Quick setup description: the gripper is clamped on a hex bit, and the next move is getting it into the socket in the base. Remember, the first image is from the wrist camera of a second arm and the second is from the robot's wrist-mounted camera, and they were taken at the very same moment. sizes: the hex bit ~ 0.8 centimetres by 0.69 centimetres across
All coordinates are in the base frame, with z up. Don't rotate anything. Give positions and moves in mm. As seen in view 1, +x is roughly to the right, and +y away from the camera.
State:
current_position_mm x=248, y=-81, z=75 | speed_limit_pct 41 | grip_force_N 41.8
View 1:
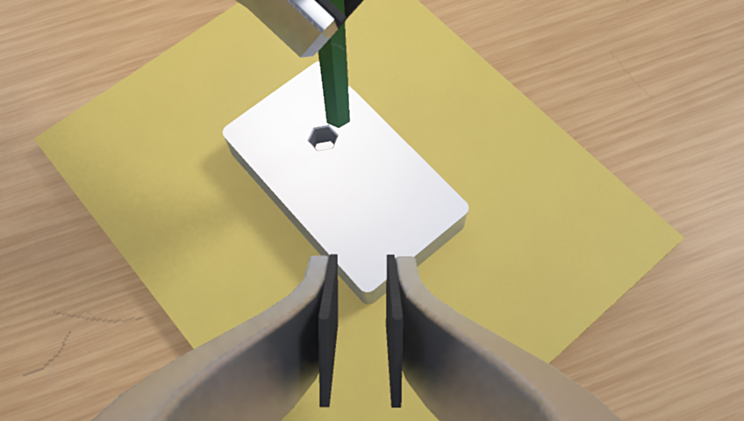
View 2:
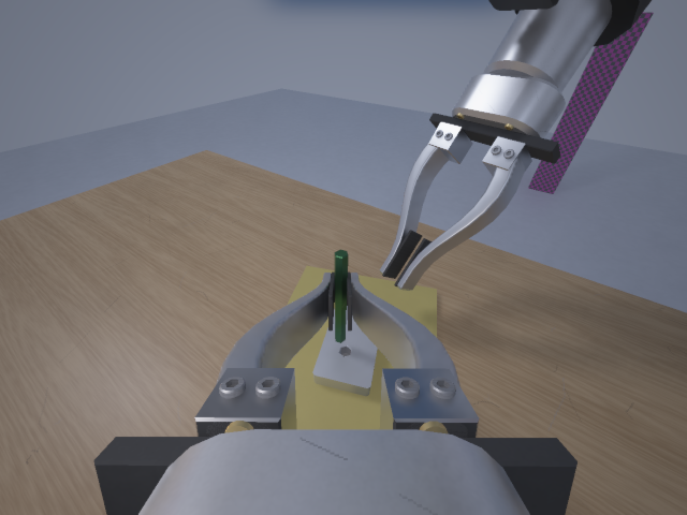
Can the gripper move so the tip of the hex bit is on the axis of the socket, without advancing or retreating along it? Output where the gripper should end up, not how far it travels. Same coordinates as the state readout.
x=243, y=-82, z=75
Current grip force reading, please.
41.8 N
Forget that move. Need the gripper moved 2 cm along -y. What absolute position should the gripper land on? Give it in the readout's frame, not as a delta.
x=248, y=-101, z=75
